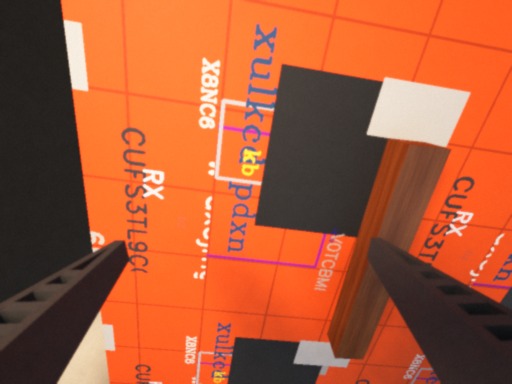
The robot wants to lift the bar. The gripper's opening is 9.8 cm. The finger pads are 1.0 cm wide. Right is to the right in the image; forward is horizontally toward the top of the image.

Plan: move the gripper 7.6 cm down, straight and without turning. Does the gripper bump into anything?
Yes

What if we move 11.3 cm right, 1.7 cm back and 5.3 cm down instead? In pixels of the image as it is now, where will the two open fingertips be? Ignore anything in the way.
(349, 219) and (496, 218)

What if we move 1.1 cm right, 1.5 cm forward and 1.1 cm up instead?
(136, 230) and (423, 228)
